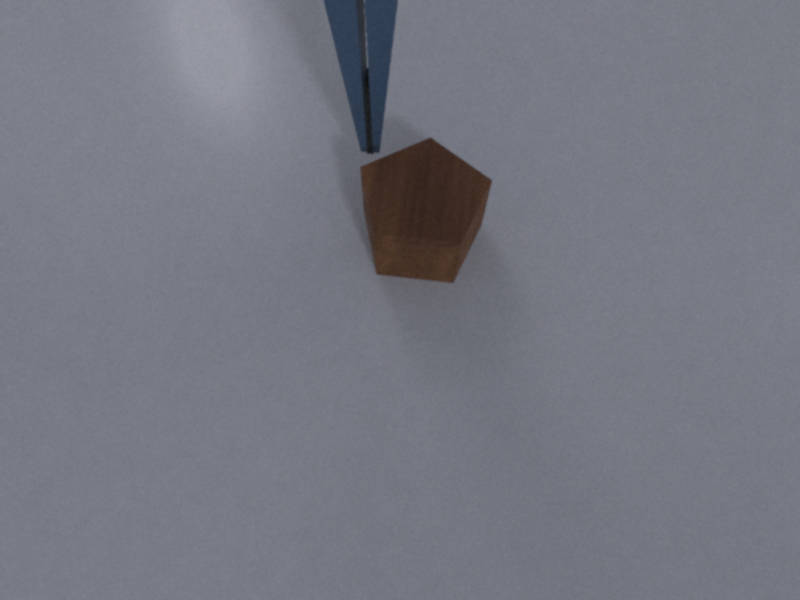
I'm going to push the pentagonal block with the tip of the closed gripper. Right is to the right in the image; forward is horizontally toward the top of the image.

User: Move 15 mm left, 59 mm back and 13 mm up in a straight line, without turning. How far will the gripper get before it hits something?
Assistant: About 15 mm
